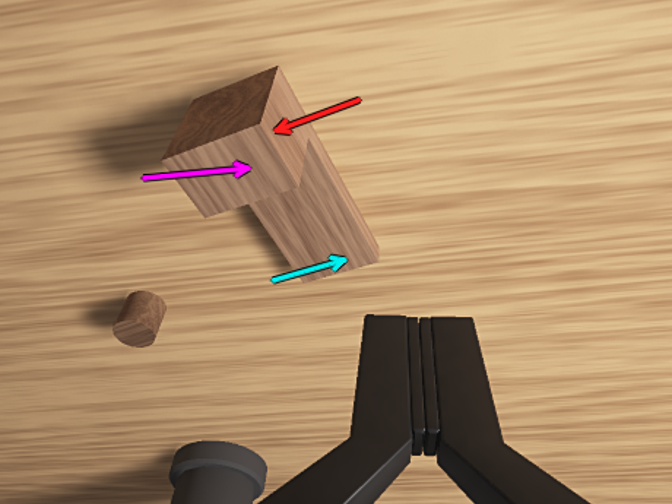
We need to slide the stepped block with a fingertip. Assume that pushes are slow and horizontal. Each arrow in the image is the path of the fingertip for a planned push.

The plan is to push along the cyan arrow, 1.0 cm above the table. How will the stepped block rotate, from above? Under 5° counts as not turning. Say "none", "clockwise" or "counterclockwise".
counterclockwise
